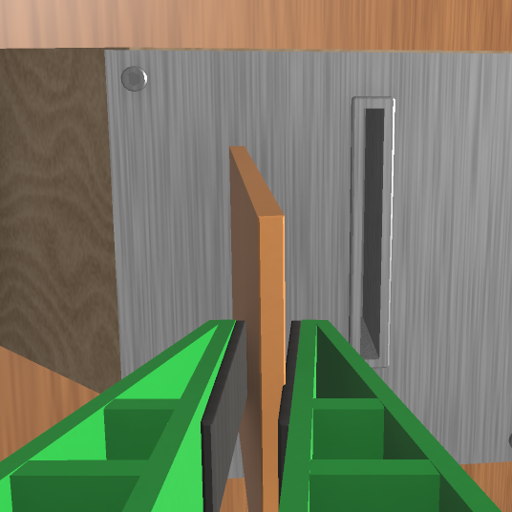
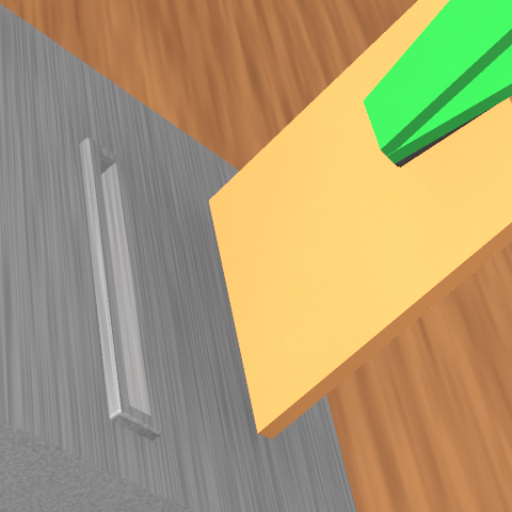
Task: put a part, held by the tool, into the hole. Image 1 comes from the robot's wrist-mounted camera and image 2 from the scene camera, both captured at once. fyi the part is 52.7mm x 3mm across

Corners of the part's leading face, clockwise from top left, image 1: (229, 146), (244, 145), (248, 392), (234, 393)

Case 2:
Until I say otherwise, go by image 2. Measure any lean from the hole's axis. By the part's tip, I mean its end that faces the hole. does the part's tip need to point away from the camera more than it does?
no

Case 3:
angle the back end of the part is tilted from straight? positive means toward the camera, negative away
+3.6°
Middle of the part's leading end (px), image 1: (239, 273)
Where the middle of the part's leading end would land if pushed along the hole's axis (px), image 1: (239, 272)
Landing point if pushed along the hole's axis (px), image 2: (235, 311)
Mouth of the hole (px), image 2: (122, 271)
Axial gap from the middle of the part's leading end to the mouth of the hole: 0 mm
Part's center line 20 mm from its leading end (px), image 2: (317, 239)
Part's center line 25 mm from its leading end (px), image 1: (248, 319)
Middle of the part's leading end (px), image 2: (236, 310)
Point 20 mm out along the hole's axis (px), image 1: (389, 267)

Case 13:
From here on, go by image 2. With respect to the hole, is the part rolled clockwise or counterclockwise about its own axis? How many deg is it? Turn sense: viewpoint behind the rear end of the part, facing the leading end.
0.0 deg
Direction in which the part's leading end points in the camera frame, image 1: [-0.21, -0.17, 0.96]
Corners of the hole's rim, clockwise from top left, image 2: (97, 150), (116, 161), (151, 416), (129, 405)

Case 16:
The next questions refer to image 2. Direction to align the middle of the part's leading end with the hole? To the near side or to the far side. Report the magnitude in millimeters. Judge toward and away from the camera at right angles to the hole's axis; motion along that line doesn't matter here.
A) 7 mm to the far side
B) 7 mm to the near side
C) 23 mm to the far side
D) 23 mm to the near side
D

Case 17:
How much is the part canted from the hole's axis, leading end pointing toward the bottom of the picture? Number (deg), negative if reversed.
4.3

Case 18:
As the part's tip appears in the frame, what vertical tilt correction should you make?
Tip tilted up

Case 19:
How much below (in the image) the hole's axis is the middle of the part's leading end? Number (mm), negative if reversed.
16
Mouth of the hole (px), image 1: (371, 238)
